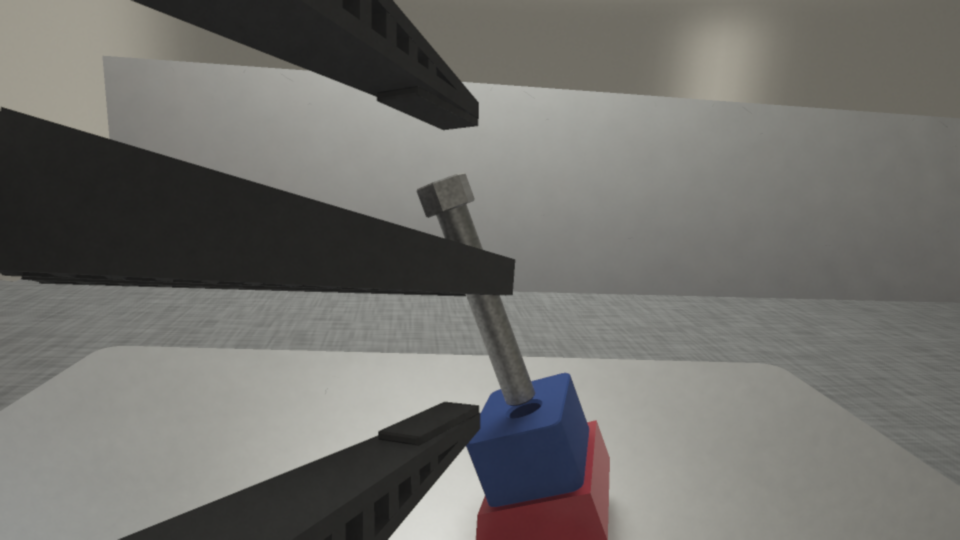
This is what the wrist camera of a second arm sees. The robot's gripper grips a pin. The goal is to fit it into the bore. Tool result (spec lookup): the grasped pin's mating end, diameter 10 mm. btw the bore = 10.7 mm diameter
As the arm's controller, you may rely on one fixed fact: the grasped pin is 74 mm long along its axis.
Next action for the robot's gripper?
It's lined up and straight, so guide it straight in.
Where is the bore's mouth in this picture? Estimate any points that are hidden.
(524, 408)
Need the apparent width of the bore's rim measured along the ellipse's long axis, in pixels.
33 px
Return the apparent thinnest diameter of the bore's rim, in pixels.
12 px
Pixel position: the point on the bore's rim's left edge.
(508, 414)
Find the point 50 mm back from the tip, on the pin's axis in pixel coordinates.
(467, 253)
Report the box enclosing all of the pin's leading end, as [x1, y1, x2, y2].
[509, 393, 533, 406]
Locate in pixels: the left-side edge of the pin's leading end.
(509, 404)
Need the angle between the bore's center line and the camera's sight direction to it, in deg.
68.9°
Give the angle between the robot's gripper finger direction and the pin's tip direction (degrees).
61.6°
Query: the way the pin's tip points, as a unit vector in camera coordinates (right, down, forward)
[0.34, 0.93, 0.12]
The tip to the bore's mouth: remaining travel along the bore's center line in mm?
3.1 mm
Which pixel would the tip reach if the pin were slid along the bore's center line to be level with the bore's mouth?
(524, 408)
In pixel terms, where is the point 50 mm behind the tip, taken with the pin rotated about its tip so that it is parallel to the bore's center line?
(467, 253)
